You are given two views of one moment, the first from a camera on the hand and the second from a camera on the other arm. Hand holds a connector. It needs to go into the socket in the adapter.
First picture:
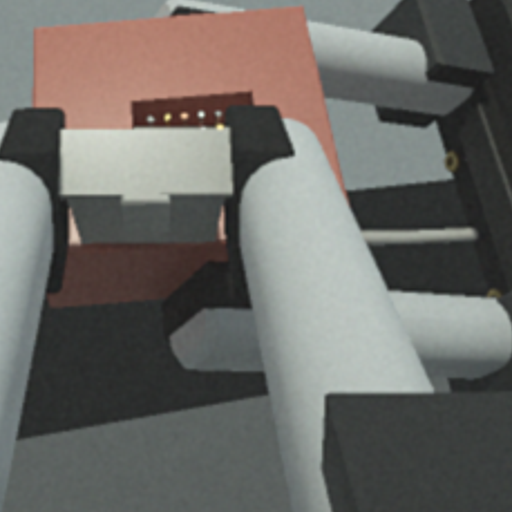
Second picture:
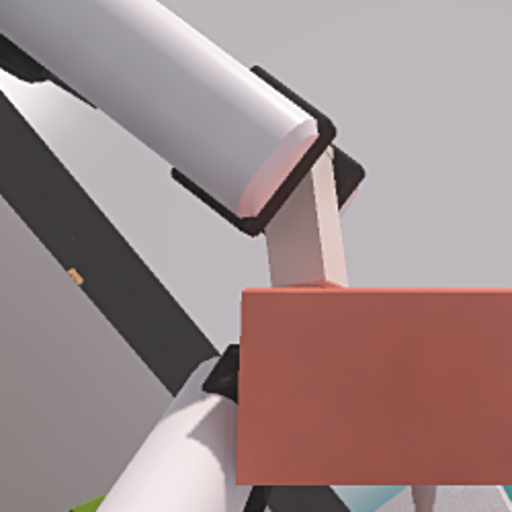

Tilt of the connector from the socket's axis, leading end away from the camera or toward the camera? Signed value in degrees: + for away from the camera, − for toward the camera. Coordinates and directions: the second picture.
0

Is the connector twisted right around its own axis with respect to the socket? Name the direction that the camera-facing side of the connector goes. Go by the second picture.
No

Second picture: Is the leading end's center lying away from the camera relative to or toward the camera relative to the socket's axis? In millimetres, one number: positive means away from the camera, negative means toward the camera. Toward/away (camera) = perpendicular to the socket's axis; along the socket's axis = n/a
10.9

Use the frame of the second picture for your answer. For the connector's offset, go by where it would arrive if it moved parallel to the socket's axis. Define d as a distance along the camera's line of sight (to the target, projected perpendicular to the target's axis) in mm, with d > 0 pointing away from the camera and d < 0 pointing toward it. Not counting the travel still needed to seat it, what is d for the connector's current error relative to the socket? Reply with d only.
10.9

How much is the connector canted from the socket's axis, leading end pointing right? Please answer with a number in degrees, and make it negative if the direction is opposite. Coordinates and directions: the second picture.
8

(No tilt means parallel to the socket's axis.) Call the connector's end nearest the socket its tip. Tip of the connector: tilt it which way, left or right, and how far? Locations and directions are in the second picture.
8° to the left

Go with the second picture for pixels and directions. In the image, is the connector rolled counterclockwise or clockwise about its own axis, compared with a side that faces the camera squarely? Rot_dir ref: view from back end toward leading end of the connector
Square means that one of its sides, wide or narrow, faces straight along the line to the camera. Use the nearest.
Clockwise

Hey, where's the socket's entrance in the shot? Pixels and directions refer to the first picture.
[193, 118]

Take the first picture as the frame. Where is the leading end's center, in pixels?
[147, 216]

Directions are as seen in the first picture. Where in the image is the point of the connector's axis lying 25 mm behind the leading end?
[145, 164]

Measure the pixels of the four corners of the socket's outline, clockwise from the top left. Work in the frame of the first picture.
[130, 100], [252, 90], [259, 136], [133, 146]

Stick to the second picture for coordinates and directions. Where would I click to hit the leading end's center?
[313, 289]

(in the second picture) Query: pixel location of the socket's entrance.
[424, 301]

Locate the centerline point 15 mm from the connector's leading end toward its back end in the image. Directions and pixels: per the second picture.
[302, 202]

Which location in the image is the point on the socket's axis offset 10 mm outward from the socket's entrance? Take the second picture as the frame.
[424, 238]

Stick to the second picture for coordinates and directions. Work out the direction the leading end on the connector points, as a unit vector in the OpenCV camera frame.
[0.14, 0.98, -0.11]

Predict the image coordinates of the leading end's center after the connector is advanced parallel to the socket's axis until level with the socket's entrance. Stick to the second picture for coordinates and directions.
[312, 306]

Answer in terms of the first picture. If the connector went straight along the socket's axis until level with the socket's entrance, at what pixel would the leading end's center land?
[148, 223]

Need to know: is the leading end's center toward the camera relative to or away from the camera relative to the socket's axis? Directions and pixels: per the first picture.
Toward

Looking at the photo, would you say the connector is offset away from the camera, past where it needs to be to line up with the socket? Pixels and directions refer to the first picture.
No
